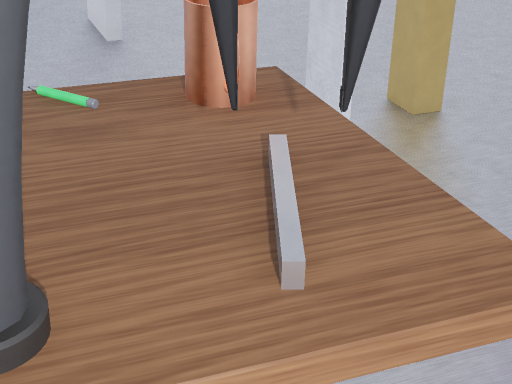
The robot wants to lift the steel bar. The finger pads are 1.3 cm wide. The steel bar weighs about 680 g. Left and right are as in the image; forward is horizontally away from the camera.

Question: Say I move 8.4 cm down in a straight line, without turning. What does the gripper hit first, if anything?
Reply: Nothing
